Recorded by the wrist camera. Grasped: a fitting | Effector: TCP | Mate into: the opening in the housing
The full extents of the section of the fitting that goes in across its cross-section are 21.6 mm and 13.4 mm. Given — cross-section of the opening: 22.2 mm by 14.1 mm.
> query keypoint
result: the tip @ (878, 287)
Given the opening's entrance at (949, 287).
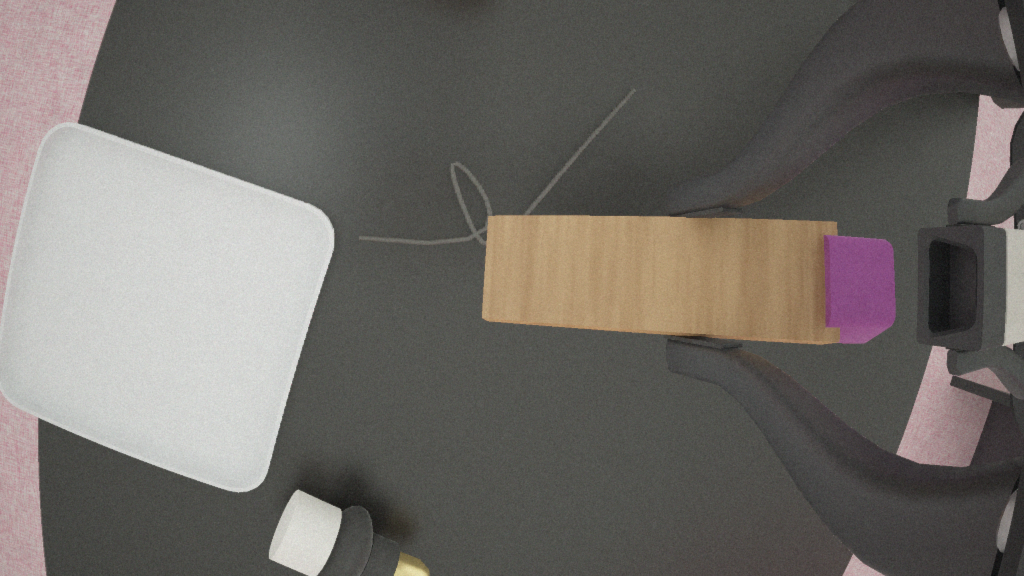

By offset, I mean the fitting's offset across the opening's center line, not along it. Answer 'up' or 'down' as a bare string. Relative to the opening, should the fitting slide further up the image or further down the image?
down
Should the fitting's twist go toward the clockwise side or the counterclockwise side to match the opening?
clockwise
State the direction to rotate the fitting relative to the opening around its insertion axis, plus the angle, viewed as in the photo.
clockwise, 10°
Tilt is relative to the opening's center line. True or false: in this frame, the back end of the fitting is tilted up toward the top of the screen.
True
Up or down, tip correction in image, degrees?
Up 4°
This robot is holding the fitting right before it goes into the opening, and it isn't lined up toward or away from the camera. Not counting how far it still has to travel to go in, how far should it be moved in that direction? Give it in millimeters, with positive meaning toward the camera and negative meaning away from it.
-2 mm
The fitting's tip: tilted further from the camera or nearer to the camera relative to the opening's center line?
Nearer
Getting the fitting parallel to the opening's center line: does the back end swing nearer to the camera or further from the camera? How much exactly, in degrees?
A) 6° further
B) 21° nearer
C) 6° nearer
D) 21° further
B
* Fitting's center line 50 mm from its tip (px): (633, 275)
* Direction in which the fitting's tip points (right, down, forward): [0.99, 0.04, -0.11]
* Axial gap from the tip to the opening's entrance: 31 mm
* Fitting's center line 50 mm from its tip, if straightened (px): (666, 294)
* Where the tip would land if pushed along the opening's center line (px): (957, 283)
